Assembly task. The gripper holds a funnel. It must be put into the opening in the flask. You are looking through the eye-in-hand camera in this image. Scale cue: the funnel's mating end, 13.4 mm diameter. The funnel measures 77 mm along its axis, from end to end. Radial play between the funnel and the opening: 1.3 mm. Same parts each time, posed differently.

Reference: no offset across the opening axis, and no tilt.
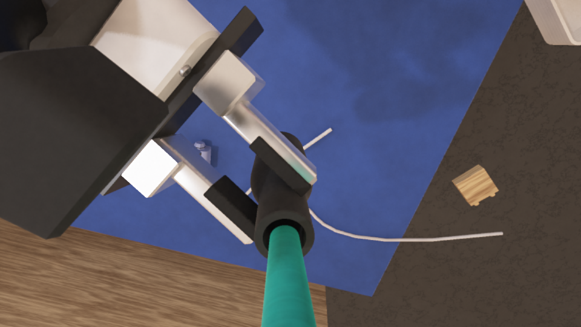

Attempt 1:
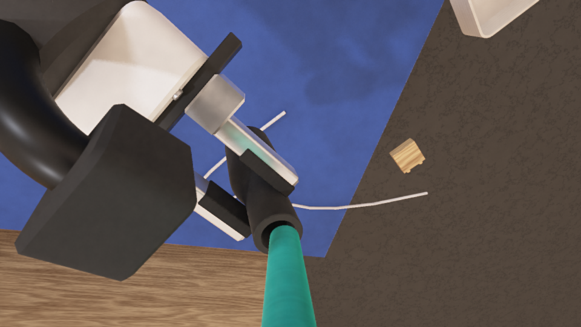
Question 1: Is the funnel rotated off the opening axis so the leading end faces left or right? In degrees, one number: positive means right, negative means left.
10
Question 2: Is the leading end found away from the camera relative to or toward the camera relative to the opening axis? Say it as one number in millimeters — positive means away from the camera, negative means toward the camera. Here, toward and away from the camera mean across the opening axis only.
-12.5
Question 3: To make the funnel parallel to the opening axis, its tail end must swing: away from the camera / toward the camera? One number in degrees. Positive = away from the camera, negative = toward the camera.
10

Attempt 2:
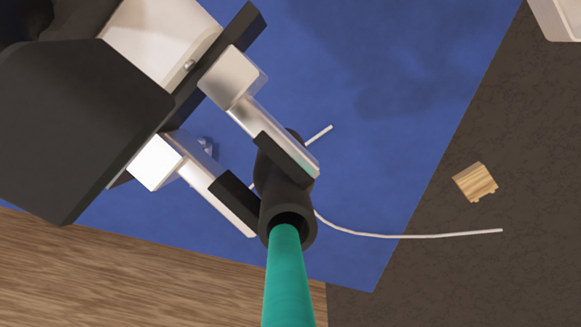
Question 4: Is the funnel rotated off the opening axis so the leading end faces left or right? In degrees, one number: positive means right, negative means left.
0
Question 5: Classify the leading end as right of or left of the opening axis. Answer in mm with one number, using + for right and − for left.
-1.6
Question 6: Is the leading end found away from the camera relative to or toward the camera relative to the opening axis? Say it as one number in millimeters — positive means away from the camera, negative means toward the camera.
1.0
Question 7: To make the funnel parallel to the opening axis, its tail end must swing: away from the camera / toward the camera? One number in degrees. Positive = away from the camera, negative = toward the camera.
0
